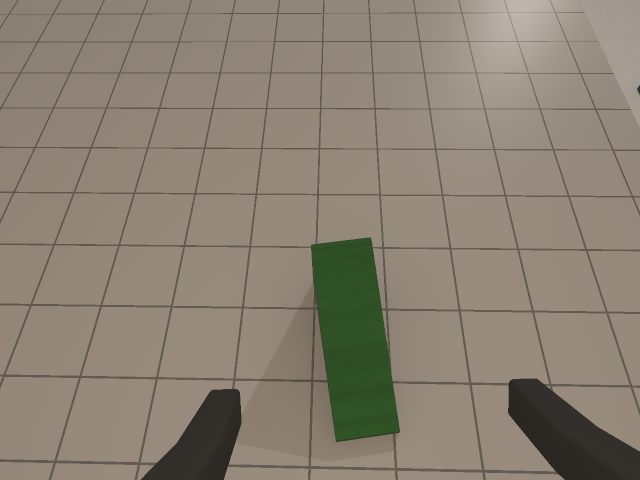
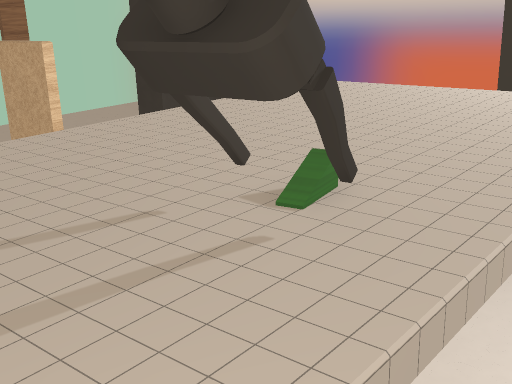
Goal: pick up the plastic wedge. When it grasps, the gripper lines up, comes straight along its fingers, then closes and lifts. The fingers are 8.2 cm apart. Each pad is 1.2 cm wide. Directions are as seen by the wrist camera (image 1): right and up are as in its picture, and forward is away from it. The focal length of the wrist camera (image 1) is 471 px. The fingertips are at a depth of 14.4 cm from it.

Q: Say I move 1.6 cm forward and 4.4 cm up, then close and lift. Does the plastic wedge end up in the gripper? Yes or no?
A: No
